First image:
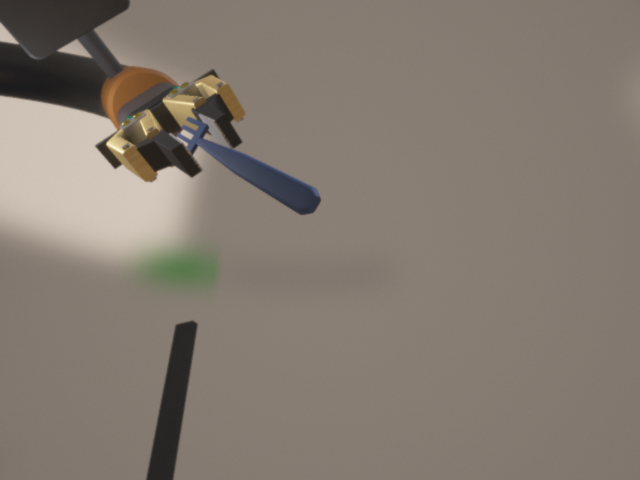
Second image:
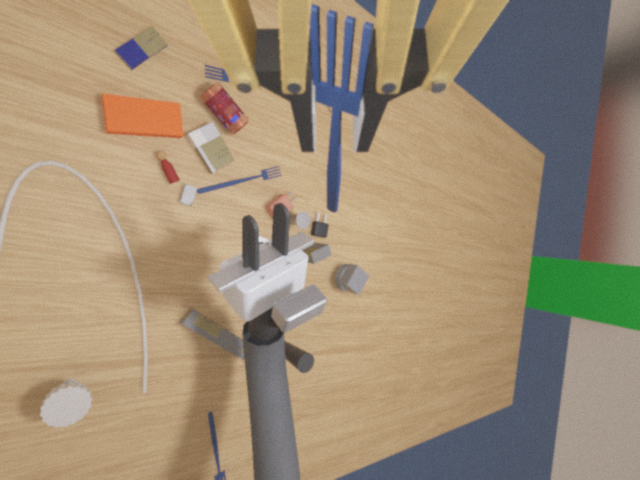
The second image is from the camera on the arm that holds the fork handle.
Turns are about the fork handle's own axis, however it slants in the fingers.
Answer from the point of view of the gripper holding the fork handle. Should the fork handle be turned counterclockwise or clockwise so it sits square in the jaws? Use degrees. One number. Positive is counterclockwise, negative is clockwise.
24
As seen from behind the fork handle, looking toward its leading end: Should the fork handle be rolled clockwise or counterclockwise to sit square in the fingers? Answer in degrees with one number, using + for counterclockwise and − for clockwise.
24
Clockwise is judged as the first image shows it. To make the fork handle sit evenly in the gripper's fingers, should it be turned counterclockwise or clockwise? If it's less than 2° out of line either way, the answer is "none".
Clockwise
